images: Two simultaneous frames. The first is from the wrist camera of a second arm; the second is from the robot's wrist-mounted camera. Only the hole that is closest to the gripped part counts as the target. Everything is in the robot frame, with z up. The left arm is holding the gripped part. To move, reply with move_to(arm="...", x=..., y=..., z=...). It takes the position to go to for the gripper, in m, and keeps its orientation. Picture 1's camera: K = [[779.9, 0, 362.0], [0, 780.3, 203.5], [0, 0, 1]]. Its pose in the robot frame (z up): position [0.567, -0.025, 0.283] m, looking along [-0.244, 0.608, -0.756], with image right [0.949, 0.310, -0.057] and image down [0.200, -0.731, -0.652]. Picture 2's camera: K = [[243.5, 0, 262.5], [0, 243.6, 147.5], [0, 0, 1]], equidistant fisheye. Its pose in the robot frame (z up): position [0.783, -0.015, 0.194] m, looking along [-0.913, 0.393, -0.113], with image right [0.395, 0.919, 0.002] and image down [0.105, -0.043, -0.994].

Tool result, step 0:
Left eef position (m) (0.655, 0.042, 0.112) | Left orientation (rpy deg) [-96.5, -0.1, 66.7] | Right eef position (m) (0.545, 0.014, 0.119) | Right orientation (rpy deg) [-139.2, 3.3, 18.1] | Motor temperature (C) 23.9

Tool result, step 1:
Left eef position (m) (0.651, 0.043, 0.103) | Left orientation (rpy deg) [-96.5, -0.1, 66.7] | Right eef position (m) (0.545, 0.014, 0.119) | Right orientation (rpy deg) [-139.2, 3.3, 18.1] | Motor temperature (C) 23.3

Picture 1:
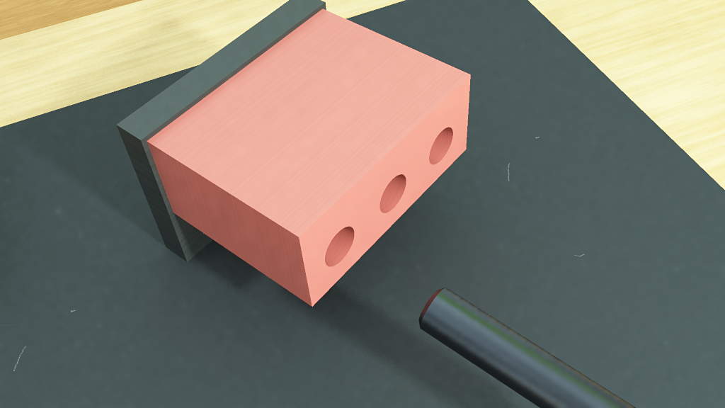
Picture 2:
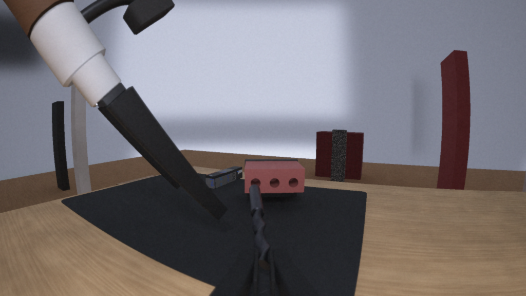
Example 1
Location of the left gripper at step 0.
(0.655, 0.042, 0.112)
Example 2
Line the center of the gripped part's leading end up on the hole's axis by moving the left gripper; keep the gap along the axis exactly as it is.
move_to(arm="left", x=0.652, y=0.044, z=0.102)
